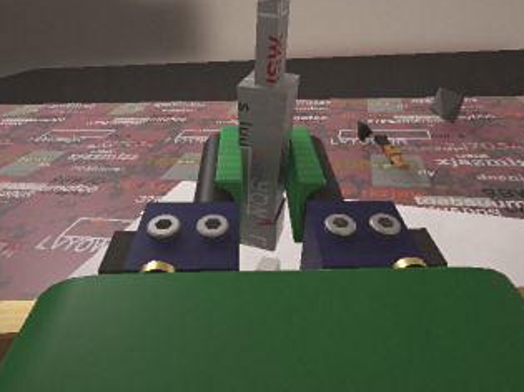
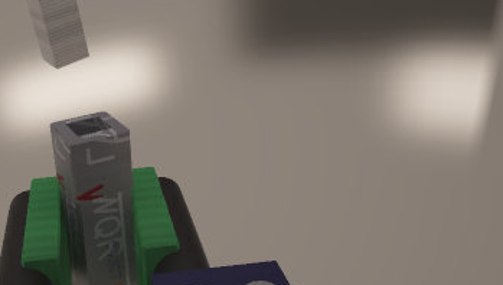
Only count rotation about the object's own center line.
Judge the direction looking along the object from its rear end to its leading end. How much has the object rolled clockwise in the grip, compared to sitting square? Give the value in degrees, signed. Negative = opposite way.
19
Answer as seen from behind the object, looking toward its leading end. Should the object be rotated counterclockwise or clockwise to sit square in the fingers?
counterclockwise
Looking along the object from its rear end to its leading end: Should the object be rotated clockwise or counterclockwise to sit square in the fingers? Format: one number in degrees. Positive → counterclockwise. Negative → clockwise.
19
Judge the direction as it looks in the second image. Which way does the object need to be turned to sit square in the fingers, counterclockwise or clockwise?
clockwise
